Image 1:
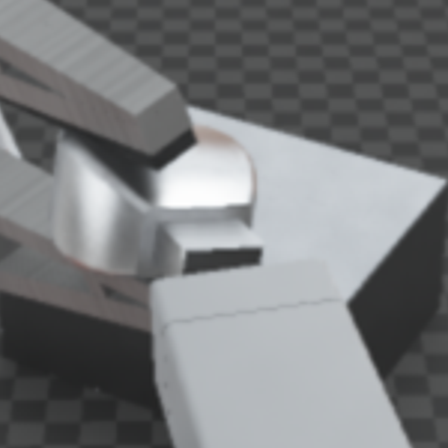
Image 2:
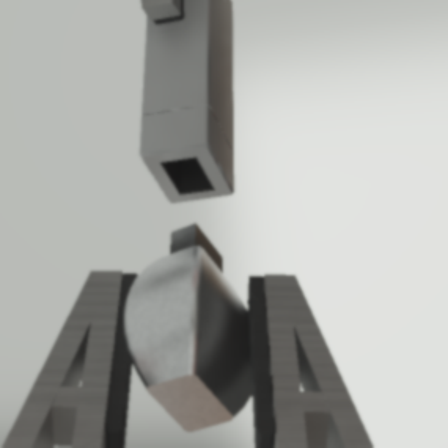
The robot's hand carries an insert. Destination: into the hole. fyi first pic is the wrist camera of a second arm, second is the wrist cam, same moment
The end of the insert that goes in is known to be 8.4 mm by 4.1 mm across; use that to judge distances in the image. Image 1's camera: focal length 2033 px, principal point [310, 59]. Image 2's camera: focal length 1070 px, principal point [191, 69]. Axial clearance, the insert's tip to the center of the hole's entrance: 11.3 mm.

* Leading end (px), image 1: [222, 267]
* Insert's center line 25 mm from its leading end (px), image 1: [119, 164]
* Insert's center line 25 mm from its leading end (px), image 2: [191, 390]
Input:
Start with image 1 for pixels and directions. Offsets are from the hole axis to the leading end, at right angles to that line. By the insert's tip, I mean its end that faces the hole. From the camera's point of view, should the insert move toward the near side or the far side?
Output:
Toward the near side.
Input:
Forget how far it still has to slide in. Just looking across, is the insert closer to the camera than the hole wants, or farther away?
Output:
farther away
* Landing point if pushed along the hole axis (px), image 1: [246, 334]
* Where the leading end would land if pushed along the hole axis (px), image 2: [198, 177]
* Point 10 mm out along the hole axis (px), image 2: [186, 235]
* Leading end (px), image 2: [197, 243]
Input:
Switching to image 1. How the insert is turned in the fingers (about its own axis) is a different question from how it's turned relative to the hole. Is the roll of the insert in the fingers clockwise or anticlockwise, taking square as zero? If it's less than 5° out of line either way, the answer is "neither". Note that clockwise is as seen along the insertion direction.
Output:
Anticlockwise
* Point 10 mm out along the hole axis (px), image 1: [218, 261]
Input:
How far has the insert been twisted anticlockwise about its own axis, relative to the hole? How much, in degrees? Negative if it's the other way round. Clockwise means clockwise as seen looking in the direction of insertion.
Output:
12
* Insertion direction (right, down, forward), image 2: [0.02, -0.80, 0.60]
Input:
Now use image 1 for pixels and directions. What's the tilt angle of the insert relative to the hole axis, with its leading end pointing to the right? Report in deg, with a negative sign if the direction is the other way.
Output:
14
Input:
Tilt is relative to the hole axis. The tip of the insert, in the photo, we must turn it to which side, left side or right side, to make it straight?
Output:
left
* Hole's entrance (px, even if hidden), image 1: [239, 320]
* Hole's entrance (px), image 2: [188, 176]
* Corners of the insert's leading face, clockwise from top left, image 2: [172, 231], [196, 222], [222, 256], [199, 263]
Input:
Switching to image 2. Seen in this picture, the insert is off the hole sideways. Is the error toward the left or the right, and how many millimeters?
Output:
Toward the right, 1.6 mm
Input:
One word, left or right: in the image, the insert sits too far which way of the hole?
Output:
right
